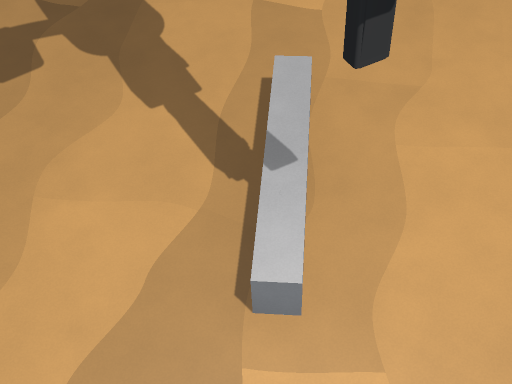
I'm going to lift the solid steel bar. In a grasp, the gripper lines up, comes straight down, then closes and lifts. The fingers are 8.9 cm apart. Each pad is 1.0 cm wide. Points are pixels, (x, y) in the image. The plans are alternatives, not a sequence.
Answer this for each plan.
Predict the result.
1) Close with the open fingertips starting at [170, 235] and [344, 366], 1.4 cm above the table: It slips out as the fingers close.
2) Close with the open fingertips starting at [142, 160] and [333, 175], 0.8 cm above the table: It's held firmly, and lifts cleanly.
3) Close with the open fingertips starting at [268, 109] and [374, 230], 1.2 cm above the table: A finger hits the solid steel bar on the way in.
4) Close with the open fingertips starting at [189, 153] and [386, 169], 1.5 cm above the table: It's held firmly, and lifts cleanly.
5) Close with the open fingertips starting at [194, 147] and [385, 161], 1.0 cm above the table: It's held firmly, and lifts cleanly.
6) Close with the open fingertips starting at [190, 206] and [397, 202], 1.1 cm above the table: It's held firmly, and lifts cleanly.
